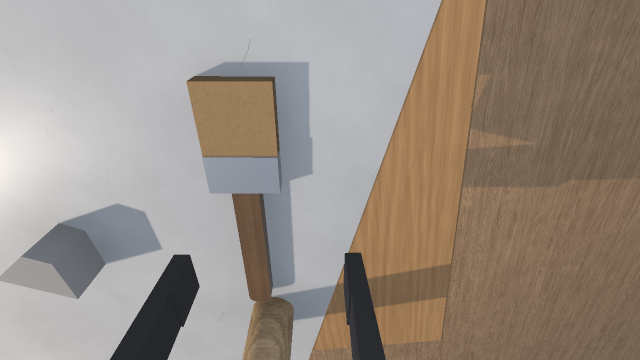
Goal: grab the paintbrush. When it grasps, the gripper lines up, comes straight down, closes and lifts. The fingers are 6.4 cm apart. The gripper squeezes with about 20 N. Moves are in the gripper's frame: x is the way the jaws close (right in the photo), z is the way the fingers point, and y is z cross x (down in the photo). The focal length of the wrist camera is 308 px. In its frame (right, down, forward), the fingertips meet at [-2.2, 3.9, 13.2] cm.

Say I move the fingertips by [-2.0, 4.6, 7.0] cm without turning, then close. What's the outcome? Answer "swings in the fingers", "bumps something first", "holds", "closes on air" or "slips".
closes on air

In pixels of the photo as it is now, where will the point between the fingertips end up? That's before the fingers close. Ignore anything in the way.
[260, 240]

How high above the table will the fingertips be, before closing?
1.7 cm
